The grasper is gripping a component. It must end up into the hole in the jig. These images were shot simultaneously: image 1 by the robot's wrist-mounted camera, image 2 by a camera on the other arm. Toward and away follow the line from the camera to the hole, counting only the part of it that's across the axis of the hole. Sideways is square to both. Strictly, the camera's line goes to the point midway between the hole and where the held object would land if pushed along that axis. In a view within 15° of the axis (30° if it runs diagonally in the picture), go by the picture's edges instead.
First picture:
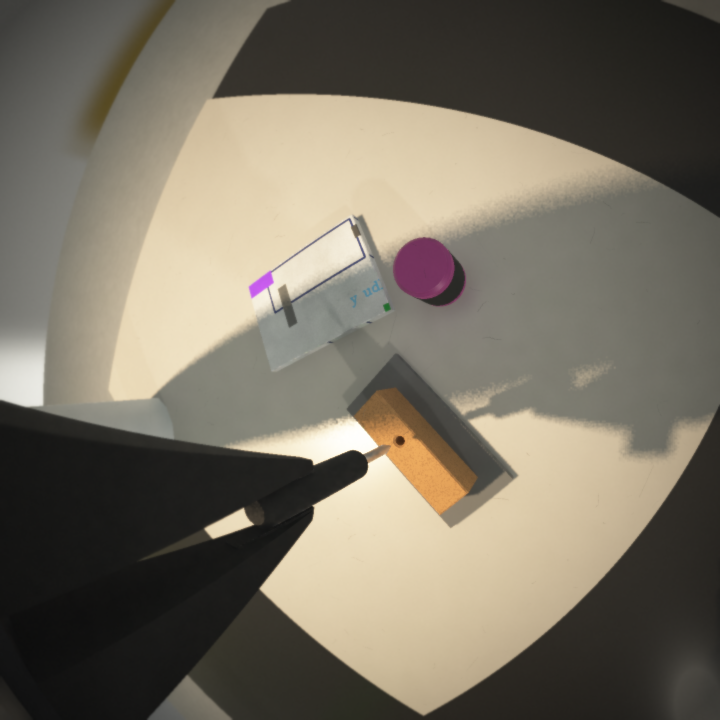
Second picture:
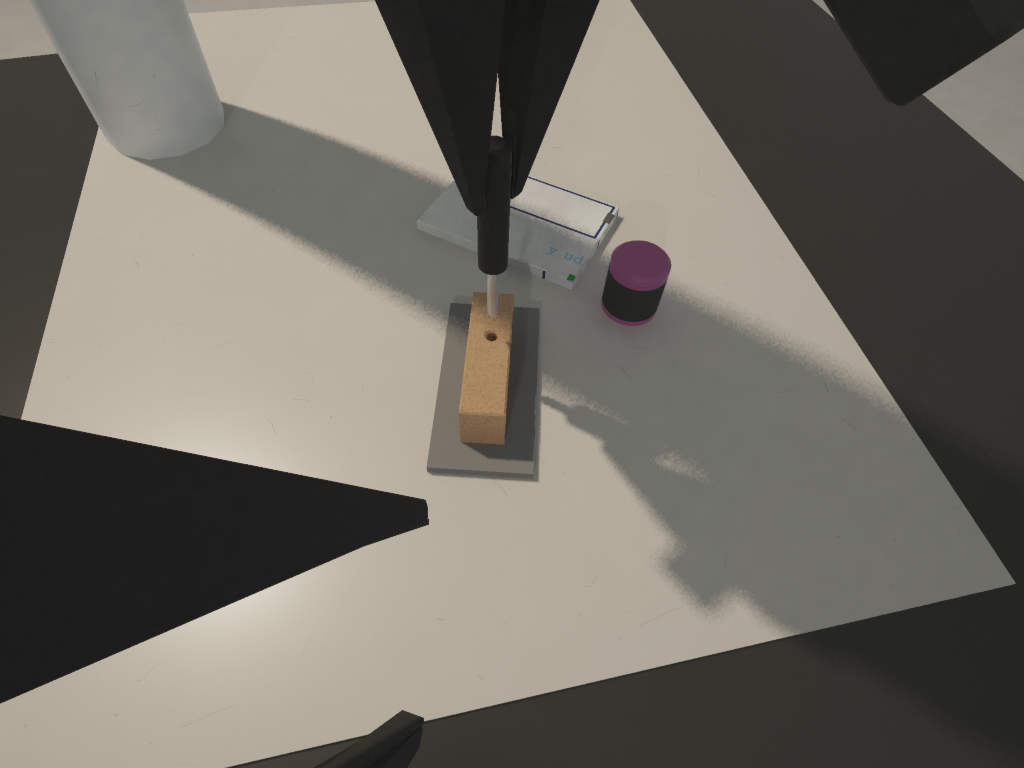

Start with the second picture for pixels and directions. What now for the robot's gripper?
It's lined up and straight, so slide it straight in.
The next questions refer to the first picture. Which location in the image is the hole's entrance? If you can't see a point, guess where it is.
[399, 441]
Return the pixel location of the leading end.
[390, 446]
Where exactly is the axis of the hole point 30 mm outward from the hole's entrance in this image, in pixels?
[372, 454]
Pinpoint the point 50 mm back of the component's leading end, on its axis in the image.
[332, 475]
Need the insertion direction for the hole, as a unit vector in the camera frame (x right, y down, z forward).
[0.48, 0.00, 0.88]
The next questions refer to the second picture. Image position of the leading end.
[492, 319]
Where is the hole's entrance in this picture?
[491, 335]
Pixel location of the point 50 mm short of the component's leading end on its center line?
[493, 233]
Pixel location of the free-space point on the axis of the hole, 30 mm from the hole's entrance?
[492, 290]
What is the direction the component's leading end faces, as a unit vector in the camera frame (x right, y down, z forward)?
[-0.03, 0.56, 0.83]
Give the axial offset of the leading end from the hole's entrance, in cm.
1.17 cm
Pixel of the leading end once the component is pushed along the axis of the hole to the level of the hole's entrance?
[492, 335]
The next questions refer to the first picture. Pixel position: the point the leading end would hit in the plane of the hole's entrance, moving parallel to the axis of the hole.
[399, 441]
